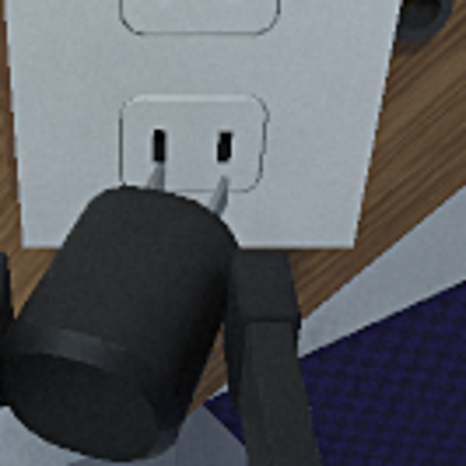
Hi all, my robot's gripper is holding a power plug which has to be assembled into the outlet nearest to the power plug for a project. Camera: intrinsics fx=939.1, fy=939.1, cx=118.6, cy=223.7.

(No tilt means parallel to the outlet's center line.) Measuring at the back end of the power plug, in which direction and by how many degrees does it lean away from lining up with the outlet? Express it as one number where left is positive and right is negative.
+20.1°
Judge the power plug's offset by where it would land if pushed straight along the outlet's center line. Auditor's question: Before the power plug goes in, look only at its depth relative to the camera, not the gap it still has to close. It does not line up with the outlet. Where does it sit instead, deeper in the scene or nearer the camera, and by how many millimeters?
Deeper in the scene, 4.4 mm
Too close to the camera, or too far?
Too far.
